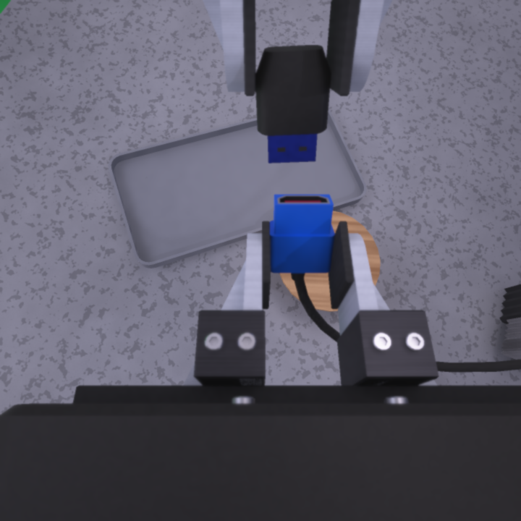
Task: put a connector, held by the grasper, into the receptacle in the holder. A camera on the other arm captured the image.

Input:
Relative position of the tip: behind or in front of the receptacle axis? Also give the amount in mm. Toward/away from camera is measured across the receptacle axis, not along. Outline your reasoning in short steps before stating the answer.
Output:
Tip at (291, 159), receptacle at (303, 199)
Gap along the axis ≈ 11.4 mm
Pushed straight in, it lands at (289, 194)
Its miss has a component of 3.9 px away from the viewer
Scale that way ≈ 1.28 px/mm
Offset = 3.9 / 1.28 = 3.0 mm
Final answer: Behind, 3.0 mm
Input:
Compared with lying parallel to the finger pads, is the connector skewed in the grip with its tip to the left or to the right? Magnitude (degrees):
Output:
Right, 2°
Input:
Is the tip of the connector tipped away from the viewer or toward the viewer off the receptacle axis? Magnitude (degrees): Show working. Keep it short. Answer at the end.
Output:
Tip at (291, 159)
20 mm back along its center line: (292, 88)
If it were straight, that would be at (294, 86)
The difference has a component of 1.7 px toward the viewer
At about 0.58 px/mm, that's 1.7 / 0.58 = 2.9 mm
Its rear end leans asin(2.9 / 20) = 8° that way, so its tip points away from the viewer
Final answer: Away, 8°
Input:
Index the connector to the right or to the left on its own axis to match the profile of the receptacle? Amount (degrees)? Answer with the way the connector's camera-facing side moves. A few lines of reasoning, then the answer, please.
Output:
Across its tip, its midline runs from (268, 160) to (314, 158)
Matched to the receptacle, that would run from (268, 160) to (314, 158)
So it's rolled about 0°
Final answer: 0°
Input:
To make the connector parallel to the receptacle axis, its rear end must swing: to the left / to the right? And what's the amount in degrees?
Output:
Right, 1°
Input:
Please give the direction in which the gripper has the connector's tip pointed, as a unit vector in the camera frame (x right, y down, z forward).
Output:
[0.04, 0.75, 0.66]
